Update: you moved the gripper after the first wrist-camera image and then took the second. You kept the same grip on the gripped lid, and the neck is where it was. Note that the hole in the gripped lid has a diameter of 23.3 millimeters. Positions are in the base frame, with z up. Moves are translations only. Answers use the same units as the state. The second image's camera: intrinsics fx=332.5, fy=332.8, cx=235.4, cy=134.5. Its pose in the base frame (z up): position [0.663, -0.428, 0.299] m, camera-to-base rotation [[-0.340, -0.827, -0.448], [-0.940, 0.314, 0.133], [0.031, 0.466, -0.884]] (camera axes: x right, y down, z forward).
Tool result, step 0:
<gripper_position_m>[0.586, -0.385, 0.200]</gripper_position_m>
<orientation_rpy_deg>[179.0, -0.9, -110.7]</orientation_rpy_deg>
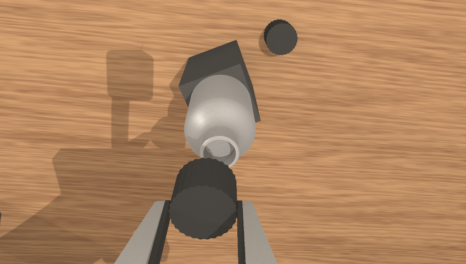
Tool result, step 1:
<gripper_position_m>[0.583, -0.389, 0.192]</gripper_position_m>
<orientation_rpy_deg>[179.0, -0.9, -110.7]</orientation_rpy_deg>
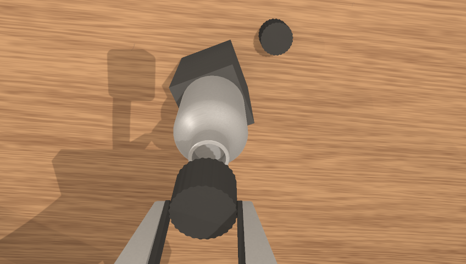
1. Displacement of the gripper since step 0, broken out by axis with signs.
[-0.003, -0.004, -0.008]
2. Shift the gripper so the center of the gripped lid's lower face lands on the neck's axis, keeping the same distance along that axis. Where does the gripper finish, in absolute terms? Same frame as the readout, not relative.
[0.579, -0.387, 0.192]
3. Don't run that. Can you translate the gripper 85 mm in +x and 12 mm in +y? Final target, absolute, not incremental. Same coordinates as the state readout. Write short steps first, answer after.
Now at [0.583, -0.389, 0.192]
Move by [0.085, 0.012, 0.000]
x: 0.583 + 0.085 = 0.668
y: -0.389 + 0.012 = -0.377
z: 0.192 + 0.000 = 0.192
Answer: [0.668, -0.377, 0.192]
